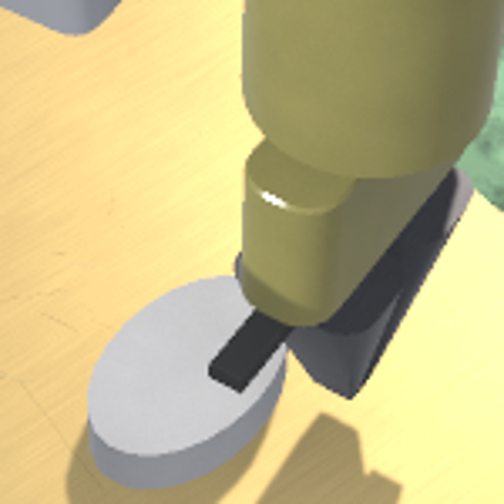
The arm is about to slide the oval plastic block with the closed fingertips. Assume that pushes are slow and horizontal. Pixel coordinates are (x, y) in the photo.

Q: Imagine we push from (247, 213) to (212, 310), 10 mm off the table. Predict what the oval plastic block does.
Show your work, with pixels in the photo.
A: In the photo, it goes mostly down.
The center of mass is at (189, 380). Projected to the push's height, it's at (189, 374).
The push's line passes through the center of mass.
Pushing down, through the center of mass, slides it with almost no turn.
Answer: It slides along with almost no turn.
